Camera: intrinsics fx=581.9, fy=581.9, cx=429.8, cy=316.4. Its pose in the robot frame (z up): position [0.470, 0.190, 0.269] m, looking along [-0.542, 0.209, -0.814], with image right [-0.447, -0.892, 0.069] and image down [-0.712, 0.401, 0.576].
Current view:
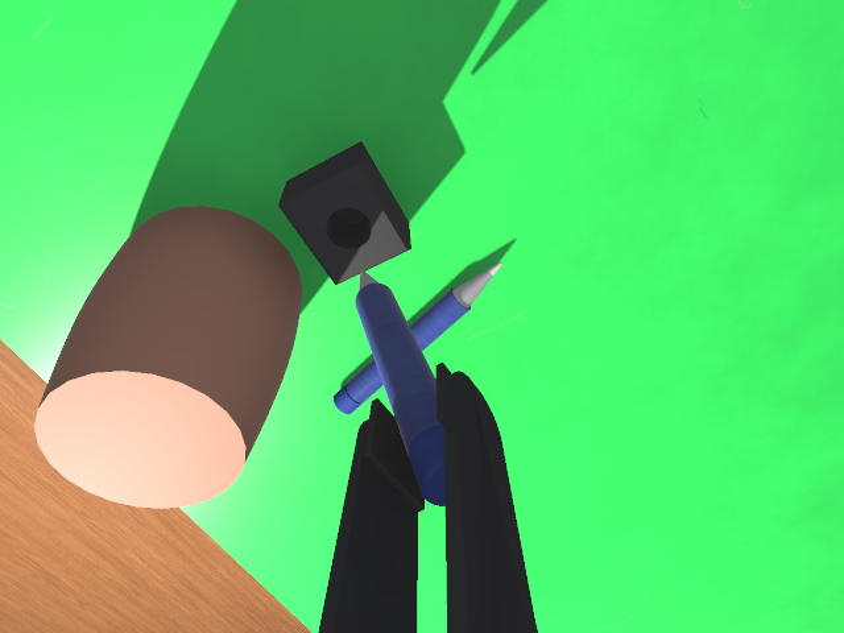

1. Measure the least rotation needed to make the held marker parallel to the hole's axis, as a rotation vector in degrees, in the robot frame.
[-13, -2, 0]

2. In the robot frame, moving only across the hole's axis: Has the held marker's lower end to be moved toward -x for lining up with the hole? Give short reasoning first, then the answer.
Move to the right ≈ -7.2 mm, along [-0.57, -0.82, 0.00]
Move further from the camera ≈ -8.3 mm, along [-0.82, 0.57, 0.00]
x: -7.2 × -0.57 + -8.3 × -0.82 = 10.9 mm
=> No

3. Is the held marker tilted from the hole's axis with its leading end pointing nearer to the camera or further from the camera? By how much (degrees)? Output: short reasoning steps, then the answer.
Leading end at (362, 271)
50 mm back along its center line: (385, 325)
If it were straight, that would be at (358, 343)
The difference has a component of 17.3 px nearer to the camera
At about 2.24 px/mm, that's 17.3 / 2.24 = 7.7 mm
Its back end leans asin(7.7 / 50) = 9° that way, so its leading end points further from the camera
=> Further, 9°

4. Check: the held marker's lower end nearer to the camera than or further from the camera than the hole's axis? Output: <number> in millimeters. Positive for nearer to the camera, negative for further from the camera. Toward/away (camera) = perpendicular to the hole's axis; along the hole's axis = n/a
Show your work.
Leading end at (362, 271), hole at (348, 228)
Gap along the axis ≈ 22.6 mm
Pushed straight in, it lands at (363, 246)
Its miss has a component of 16.2 px further from the camera
Scale that way ≈ 1.96 px/mm
Offset = 16.2 / 1.96 = 8.3 mm
=> -8.3

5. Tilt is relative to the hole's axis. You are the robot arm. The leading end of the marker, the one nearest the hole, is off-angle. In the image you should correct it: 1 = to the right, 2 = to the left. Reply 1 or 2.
1

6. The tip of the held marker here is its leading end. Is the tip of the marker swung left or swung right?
It's swung left.

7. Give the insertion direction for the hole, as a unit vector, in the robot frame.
[0.00, 0.00, -1.00]

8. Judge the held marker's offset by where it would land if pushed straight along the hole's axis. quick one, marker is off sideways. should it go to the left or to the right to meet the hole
to the left

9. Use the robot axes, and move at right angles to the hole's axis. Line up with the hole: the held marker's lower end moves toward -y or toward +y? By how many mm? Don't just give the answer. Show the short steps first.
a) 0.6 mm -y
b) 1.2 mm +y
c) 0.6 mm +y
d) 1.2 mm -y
Move to the right ≈ -7.2 mm, along [-0.57, -0.82, 0.00]
Move further from the camera ≈ -8.3 mm, along [-0.82, 0.57, 0.00]
y: -7.2 × -0.82 + -8.3 × 0.57 = 1.2 mm
=> b

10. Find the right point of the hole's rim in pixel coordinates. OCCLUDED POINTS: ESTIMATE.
(371, 231)

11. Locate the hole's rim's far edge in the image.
(347, 248)

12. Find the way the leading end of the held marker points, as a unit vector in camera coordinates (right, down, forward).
[-0.26, -0.45, 0.86]
